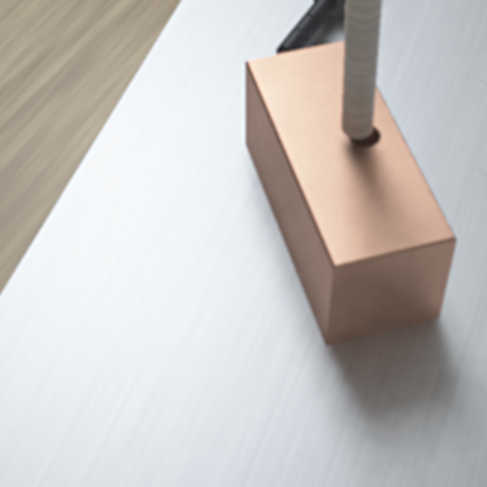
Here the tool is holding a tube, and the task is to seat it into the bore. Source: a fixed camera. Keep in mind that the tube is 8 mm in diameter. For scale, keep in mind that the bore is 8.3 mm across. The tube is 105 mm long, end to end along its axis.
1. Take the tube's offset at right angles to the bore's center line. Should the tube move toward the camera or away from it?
away
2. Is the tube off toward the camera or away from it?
toward
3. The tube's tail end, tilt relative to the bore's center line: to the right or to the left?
Left
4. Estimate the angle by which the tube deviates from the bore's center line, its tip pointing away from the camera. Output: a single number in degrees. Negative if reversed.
3
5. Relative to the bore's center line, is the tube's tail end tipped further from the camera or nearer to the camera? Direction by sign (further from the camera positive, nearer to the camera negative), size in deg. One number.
-3
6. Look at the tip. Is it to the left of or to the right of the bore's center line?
Left
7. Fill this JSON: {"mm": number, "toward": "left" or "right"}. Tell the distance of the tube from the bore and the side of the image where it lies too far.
{"mm": 2.2, "toward": "left"}
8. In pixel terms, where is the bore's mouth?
(364, 135)
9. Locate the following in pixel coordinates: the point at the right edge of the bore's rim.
(381, 137)
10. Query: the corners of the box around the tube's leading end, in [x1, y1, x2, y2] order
[340, 114, 373, 139]
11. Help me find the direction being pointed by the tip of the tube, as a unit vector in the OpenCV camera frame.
[0.05, 0.61, 0.79]
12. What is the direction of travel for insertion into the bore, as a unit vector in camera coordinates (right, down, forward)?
[0.01, 0.64, 0.77]
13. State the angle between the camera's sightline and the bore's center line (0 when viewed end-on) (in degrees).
44
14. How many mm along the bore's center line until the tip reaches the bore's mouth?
3.9 mm
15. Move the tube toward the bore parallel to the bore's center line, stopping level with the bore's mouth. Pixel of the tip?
(355, 137)
